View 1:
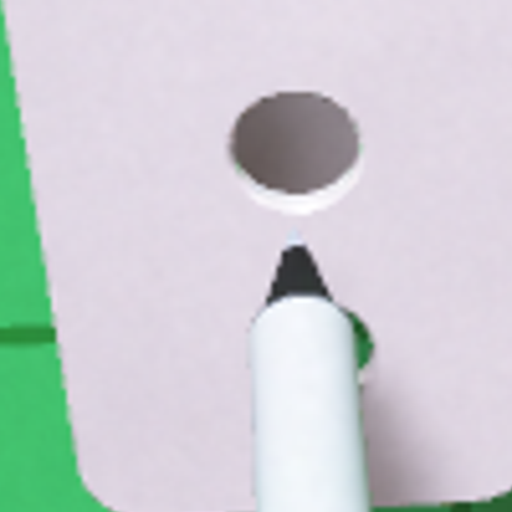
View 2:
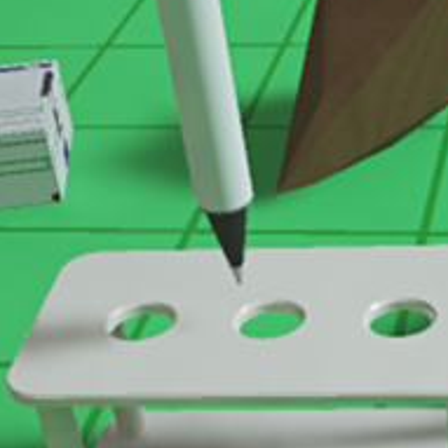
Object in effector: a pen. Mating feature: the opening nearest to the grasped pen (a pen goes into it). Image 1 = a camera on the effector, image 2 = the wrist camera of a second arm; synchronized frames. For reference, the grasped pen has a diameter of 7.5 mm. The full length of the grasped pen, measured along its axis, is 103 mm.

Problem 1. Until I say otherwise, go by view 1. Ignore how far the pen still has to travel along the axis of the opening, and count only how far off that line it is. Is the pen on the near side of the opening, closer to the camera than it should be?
No
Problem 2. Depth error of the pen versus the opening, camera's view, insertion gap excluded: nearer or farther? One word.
farther
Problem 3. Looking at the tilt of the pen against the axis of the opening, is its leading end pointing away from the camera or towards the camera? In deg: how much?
0°
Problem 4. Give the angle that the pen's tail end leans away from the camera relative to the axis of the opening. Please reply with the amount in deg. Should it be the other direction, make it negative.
0
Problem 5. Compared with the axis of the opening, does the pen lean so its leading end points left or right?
Left
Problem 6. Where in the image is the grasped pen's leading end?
[294, 232]
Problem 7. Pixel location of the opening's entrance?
[295, 152]
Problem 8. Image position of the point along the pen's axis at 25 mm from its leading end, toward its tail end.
[308, 438]
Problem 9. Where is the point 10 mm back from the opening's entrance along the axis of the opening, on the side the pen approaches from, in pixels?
[296, 224]
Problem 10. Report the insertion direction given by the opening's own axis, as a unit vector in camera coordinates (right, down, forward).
[-0.02, -0.63, 0.78]
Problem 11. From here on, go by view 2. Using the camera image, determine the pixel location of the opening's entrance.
[269, 318]
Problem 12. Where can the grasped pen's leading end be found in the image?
[240, 283]
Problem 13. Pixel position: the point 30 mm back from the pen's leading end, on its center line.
[202, 84]
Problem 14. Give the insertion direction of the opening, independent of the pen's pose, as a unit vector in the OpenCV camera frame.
[0.06, 0.77, 0.64]
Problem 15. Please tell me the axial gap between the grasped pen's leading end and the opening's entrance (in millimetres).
5.7 mm
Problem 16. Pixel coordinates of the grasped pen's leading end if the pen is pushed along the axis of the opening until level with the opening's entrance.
[245, 317]
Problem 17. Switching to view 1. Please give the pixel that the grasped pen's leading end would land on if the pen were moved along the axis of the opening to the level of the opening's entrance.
[294, 192]
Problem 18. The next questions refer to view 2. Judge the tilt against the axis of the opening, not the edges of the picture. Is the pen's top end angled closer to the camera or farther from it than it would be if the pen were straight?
It's angled closer to the camera.
